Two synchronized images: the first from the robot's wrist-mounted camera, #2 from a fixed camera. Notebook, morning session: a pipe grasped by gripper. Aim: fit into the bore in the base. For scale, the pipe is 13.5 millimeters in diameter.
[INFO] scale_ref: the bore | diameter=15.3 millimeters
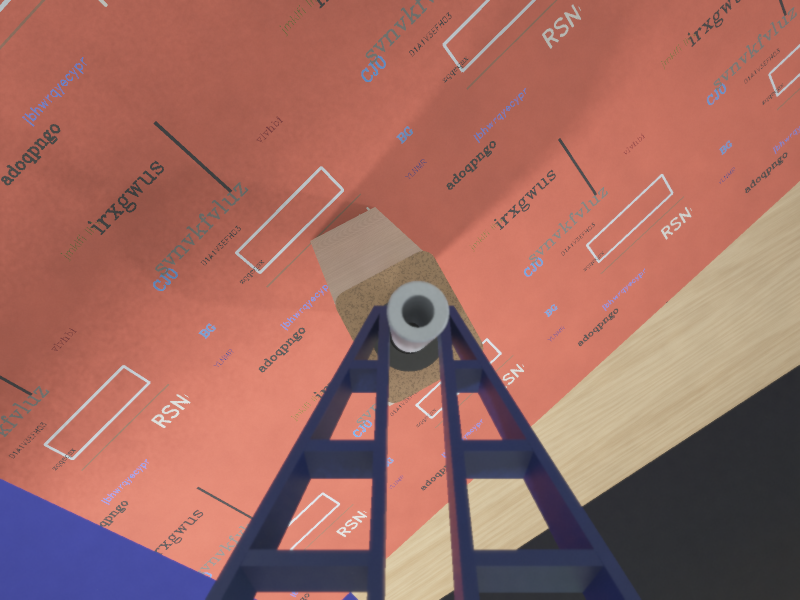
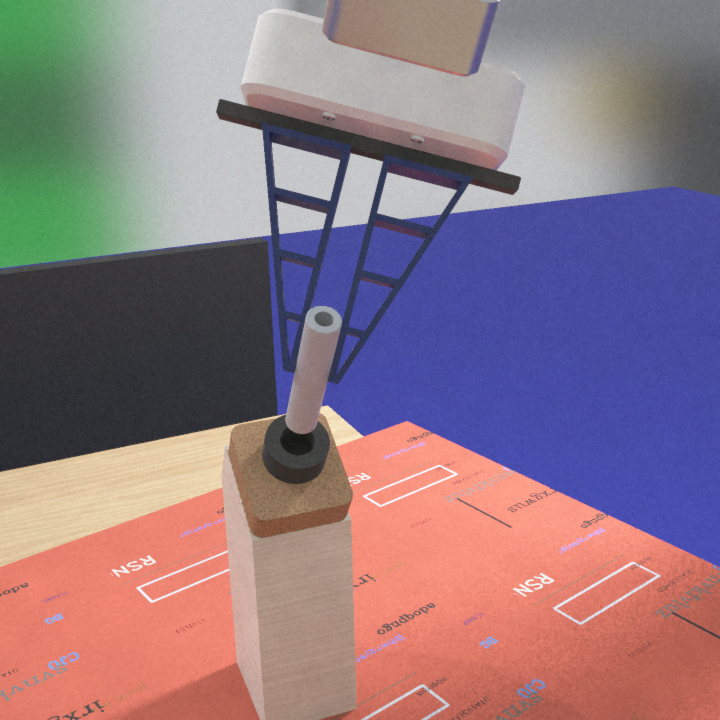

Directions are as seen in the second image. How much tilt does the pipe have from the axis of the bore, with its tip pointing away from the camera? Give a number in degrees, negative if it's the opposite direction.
0
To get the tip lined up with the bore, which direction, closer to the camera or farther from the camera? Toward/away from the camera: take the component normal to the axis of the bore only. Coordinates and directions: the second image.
closer
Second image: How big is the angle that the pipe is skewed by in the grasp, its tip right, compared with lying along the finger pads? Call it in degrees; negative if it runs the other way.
0
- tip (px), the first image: [410, 332]
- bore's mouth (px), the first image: [408, 333]
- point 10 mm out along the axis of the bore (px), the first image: [409, 331]
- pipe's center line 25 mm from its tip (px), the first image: [412, 326]
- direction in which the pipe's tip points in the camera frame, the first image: [0.00, 0.13, 0.99]
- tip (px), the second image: [301, 420]
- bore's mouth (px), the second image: [297, 440]
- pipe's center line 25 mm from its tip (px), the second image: [309, 385]
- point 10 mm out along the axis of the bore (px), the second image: [300, 427]
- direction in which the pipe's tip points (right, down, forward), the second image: [-0.18, 0.61, 0.77]
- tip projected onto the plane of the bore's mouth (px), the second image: [297, 438]
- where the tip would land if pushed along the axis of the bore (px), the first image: [410, 335]
